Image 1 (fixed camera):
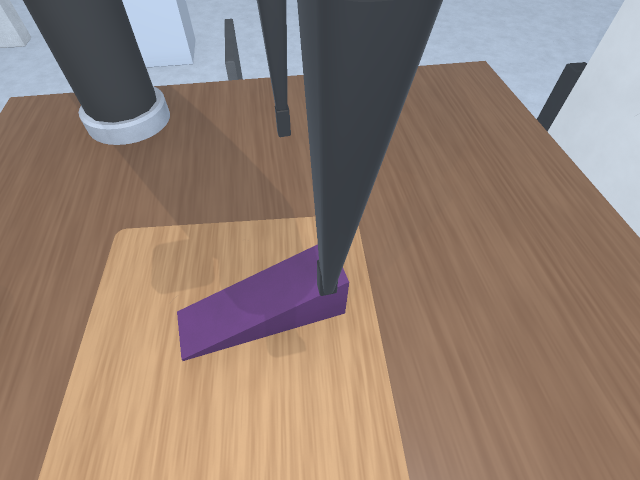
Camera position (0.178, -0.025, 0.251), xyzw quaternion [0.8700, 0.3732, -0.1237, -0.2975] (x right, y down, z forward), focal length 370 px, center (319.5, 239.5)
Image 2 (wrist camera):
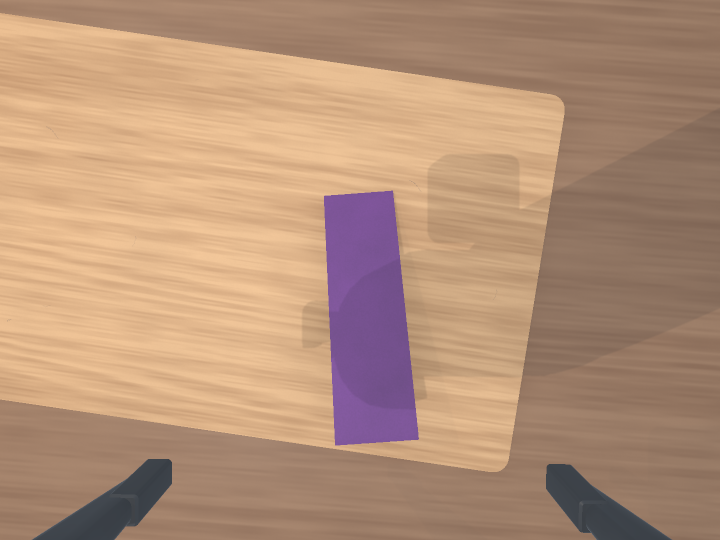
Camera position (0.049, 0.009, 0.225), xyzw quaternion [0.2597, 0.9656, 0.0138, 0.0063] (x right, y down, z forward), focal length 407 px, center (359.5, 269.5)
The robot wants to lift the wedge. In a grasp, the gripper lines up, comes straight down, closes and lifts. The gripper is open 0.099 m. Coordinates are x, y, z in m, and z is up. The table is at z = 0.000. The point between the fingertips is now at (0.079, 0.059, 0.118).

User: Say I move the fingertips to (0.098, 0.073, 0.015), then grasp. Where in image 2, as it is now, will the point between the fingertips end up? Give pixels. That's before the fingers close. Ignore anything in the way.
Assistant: (341, 410)

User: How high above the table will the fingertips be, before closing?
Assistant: 0.015 m

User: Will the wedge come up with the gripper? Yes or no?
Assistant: Yes

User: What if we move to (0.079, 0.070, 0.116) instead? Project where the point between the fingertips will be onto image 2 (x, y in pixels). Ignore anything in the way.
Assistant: (379, 504)

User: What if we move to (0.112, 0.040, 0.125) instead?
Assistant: (205, 489)

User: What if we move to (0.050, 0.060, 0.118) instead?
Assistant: (455, 425)

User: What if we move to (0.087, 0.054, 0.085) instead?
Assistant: (332, 421)
